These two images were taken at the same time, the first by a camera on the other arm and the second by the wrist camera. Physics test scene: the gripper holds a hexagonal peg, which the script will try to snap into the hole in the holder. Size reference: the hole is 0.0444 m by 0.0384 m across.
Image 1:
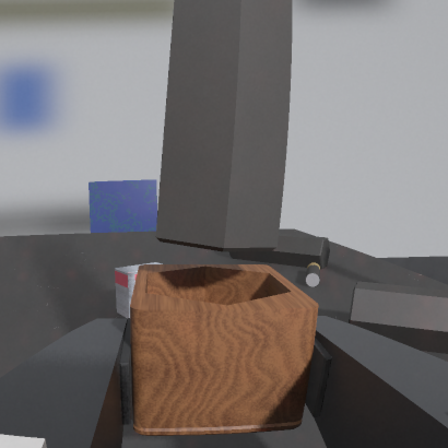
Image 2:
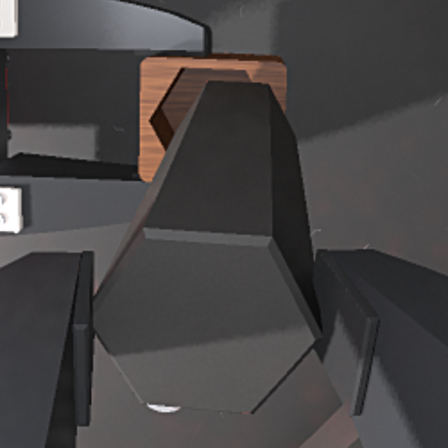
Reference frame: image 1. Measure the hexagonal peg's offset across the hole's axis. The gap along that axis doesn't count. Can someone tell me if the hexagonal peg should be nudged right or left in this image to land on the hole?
It should be nudged right.
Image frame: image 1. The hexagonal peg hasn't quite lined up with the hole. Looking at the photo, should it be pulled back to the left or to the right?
It should be pulled back to the right.
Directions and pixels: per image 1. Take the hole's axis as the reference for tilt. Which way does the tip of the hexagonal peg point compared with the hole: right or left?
Left
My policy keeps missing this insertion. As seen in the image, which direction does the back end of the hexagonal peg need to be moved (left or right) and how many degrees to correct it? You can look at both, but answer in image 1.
Left, 4 degrees
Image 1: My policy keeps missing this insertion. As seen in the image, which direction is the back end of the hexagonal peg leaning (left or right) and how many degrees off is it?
Right, 4 degrees
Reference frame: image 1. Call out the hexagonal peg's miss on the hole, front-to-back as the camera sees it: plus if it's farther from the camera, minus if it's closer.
+9.0 mm
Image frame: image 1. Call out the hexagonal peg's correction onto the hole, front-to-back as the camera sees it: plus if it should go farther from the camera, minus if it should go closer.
-9.0 mm
